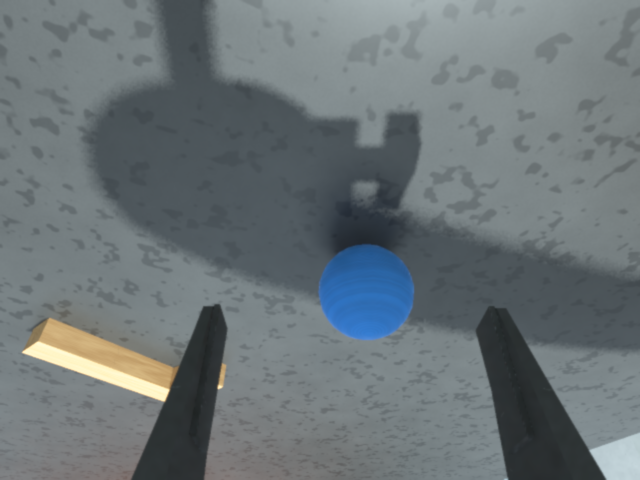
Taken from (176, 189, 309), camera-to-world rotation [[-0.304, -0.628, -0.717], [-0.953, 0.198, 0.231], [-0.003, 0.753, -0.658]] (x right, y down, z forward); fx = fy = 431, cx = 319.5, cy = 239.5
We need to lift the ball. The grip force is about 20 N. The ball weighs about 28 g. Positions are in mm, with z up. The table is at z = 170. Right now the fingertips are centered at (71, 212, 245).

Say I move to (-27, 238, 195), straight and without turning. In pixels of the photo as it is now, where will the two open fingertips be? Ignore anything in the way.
(280, 333) and (416, 334)

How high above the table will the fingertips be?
25 mm

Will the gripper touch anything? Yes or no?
No
